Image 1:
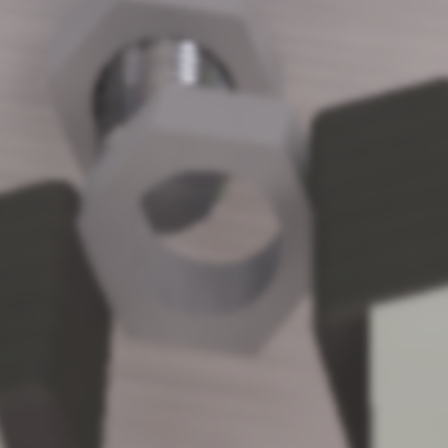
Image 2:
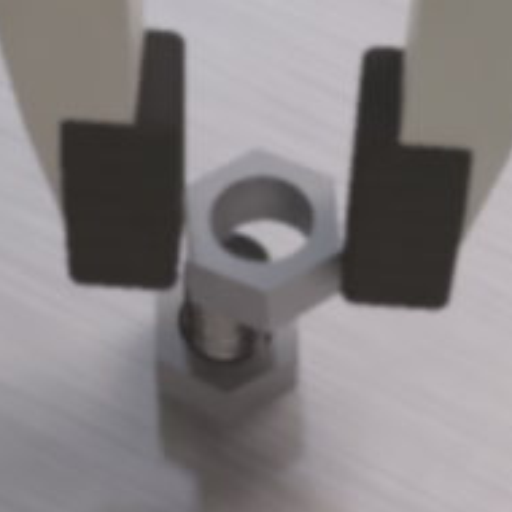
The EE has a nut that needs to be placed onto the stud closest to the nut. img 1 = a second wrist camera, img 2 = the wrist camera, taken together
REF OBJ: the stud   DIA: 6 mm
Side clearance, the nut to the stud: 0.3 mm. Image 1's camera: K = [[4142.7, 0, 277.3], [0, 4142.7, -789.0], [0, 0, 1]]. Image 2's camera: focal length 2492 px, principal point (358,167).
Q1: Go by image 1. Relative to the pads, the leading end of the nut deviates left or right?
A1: Right

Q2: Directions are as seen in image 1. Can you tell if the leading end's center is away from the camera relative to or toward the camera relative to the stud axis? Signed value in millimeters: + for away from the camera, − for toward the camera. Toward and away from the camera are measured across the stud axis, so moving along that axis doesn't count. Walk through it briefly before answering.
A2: Image 1: leading end at (214,191), stud at (160,179)
Image 2: leading end at (263,263), stud at (227,267)
Let g be the gap along the axis, d the offset away from image 1's camera, and s the offset to the right in image 1
s ≈ 2.4 mm
In image 1 it looks 0.4 mm out along the axis: 0.46 g + 0.89 d - 0.01 s = 0.4
In image 2 it looks 0.3 mm out along the axis: 0.49 g - 0.81 d - 0.32 s = 0.3
Solving: g = 1.6 mm, d = -0.4 mm
So: -0.4

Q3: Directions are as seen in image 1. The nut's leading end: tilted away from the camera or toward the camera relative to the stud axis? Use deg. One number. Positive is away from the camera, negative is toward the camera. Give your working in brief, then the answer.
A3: Leading end at (214,191)
10 mm back along its center line: (193,295)
If it were straight, that would be at (211,309)
The difference has a component of 12.3 px toward the camera
At about 22.11 px/mm, that's 12.3 / 22.11 = 0.6 mm
Its rear end leans asin(0.6 / 10) = 3° that way, so its leading end points away from the camera
So: 3
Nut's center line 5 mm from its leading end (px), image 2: (261,219)
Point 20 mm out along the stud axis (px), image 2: (231,99)
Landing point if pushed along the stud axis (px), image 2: (263,275)
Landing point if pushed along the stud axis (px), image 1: (215,174)

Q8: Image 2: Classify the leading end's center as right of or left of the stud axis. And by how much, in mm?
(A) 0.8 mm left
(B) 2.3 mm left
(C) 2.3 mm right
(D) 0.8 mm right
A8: C

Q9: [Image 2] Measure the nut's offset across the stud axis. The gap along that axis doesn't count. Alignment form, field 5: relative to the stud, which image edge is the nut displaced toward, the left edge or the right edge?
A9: Right edge
